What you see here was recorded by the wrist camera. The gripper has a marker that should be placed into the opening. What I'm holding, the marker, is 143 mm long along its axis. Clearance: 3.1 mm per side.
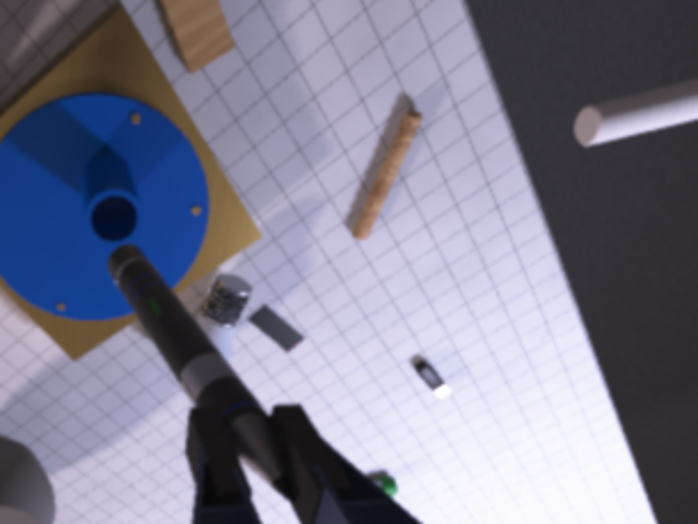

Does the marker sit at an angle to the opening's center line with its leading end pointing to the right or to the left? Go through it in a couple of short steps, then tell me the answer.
Leading end at (125, 261)
50 mm back along its center line: (165, 319)
If it were straight, that would be at (137, 324)
The difference has a component of 28.8 px to the right
At about 2.75 px/mm, that's 28.8 / 2.75 = 10.5 mm
Its rear end leans asin(10.5 / 50) = 12° that way, so its leading end points to the left
Final answer: Left
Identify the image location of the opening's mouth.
(114, 219)
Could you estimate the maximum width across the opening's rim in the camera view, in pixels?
48 px
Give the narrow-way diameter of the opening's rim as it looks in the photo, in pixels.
45 px
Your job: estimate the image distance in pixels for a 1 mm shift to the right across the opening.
2.1
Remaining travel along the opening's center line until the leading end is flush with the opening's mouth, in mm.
Unclear from this far: probably 30 to 61 mm. A closer look would help.
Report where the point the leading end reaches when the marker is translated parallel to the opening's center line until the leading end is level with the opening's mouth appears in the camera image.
(116, 219)
